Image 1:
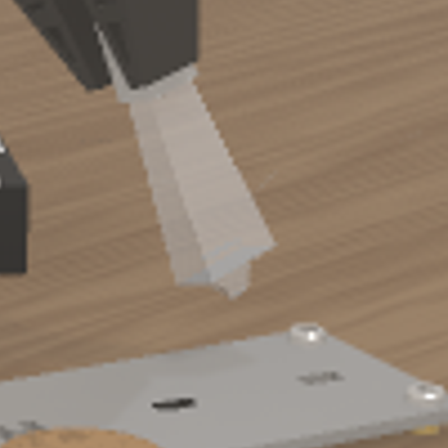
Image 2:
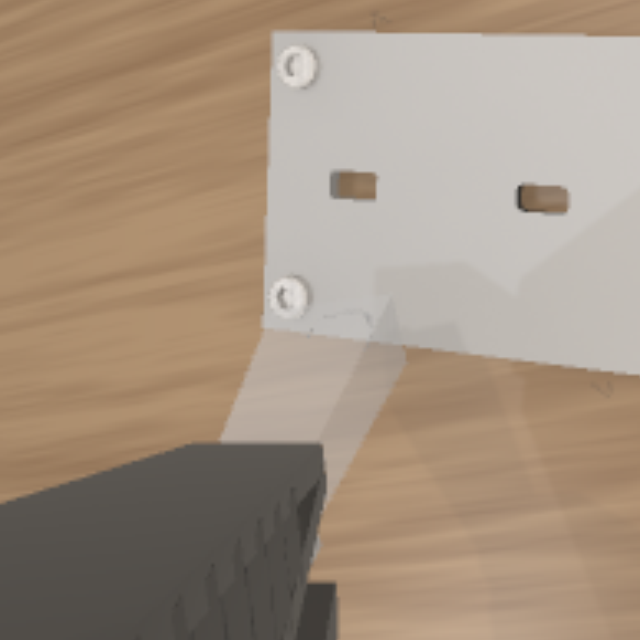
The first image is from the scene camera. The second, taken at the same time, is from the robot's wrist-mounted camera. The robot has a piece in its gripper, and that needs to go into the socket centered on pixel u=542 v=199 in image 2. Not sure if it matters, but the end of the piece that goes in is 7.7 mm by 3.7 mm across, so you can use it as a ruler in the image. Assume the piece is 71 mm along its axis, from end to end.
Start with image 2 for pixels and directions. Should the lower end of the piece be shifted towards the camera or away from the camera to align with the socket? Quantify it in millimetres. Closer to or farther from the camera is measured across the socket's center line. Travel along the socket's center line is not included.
Towards, 28.0 mm
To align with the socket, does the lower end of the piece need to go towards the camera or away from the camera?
Towards
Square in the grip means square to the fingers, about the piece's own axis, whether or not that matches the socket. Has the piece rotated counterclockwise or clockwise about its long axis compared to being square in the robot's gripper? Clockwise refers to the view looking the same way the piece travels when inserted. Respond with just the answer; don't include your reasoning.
Counterclockwise
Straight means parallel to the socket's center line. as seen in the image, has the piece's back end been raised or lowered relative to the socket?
it's been lowered.
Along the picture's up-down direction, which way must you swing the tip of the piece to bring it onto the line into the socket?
Downward
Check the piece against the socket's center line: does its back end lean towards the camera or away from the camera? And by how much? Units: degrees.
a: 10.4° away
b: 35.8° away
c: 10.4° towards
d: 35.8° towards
c
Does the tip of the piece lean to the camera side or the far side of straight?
It leans to the far side, by 10.4°.
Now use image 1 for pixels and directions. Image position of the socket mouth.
(175, 404)
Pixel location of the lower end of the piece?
(237, 294)
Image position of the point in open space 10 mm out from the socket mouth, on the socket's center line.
(177, 348)
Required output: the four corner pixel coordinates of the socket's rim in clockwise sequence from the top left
(149, 404), (188, 397), (200, 404), (162, 411)
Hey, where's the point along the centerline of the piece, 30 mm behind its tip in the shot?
(176, 135)
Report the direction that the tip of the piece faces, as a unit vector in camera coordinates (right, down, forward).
[0.35, 0.87, 0.34]
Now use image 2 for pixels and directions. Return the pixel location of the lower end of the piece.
(350, 315)
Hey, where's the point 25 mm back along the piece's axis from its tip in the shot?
(297, 425)
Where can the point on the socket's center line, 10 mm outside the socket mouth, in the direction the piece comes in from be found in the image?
(517, 205)
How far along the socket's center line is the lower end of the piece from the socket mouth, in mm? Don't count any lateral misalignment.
11.4 mm
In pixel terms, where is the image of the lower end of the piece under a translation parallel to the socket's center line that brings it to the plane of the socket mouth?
(389, 300)
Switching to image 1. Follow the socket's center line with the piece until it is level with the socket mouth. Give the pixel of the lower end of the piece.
(234, 355)
